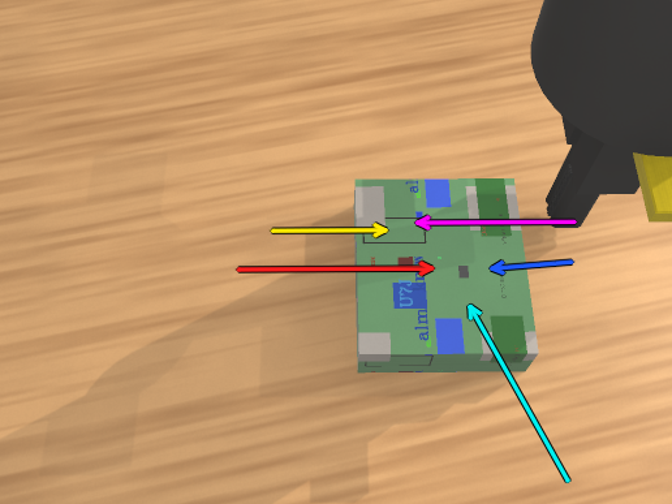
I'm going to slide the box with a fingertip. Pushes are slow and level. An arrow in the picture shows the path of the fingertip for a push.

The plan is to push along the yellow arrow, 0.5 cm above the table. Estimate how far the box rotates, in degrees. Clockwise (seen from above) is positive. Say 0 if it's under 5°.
13
